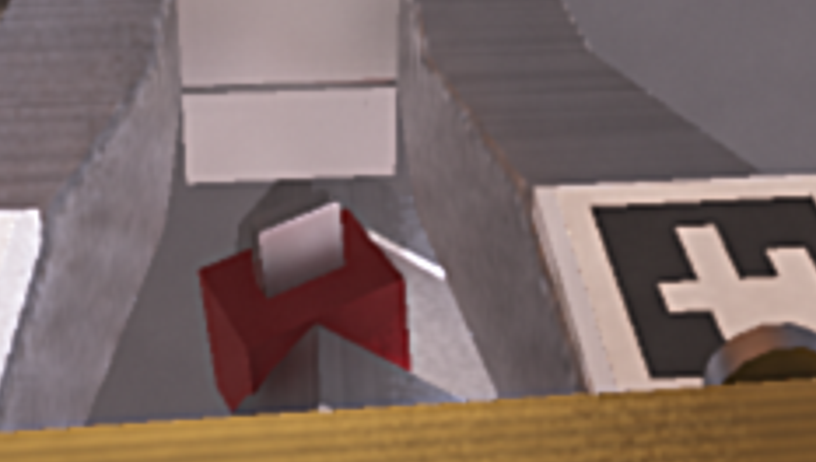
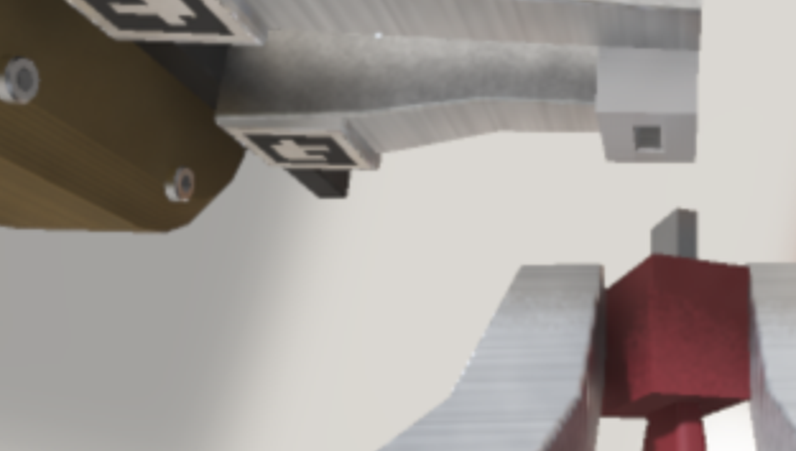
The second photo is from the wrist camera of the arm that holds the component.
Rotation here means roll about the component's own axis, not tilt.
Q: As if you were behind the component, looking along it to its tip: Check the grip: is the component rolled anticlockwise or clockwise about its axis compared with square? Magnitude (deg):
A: 24° clockwise
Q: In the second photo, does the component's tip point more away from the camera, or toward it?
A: away
